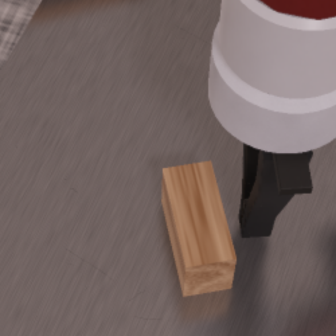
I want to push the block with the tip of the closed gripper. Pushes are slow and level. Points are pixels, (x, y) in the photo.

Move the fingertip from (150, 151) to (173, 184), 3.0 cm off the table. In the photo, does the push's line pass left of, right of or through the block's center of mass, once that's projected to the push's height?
Through it

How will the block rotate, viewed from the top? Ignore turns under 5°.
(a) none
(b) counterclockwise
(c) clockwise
a
